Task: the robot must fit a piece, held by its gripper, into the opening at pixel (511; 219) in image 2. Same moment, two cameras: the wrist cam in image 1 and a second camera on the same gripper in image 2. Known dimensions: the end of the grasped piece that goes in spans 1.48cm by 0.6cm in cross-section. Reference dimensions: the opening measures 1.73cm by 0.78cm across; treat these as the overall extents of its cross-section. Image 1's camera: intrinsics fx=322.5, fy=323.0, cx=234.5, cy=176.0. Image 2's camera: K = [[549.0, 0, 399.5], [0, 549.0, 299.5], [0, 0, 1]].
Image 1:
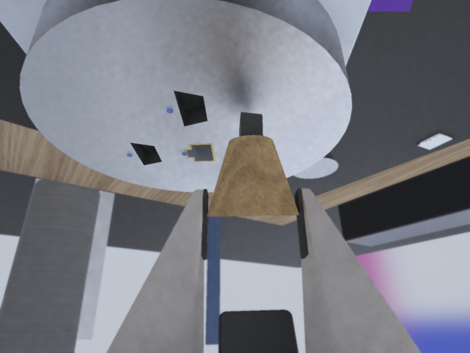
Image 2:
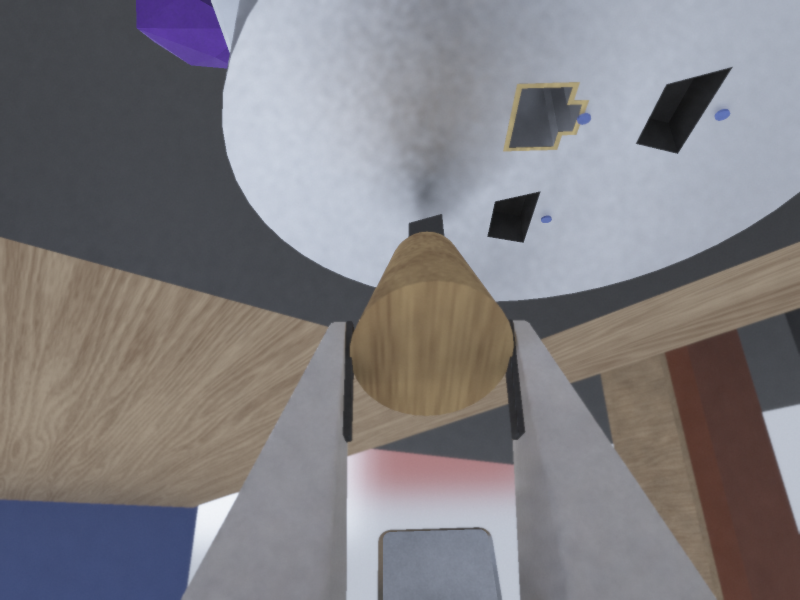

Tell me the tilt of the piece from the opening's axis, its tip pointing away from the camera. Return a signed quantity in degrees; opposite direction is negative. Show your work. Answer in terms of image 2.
If it were straight, the piece would be seen about 58° from end-on
It's seen about 40° from end-on
Its rear end leans 58 - 40 = 18° closer to the camera, so its tip points farther from the camera
Answer: 18
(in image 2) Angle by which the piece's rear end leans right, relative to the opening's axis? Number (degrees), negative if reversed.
3
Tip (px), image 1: (250, 119)
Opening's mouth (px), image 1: (192, 109)
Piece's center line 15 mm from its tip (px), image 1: (251, 171)
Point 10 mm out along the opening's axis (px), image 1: (190, 138)
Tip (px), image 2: (423, 243)
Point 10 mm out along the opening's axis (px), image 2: (516, 264)
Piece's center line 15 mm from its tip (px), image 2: (427, 300)
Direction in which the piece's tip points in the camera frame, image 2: [-0.01, -0.72, 0.70]
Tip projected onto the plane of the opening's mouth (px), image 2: (423, 223)
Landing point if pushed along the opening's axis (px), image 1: (249, 106)
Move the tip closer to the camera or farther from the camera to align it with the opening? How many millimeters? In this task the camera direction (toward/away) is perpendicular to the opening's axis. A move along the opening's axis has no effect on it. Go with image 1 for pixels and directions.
1.8 mm farther
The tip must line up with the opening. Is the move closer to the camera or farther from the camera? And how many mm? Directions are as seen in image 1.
1.8 mm farther
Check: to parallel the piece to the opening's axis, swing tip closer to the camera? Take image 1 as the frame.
No
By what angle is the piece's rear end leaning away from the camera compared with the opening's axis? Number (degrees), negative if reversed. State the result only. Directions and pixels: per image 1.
18
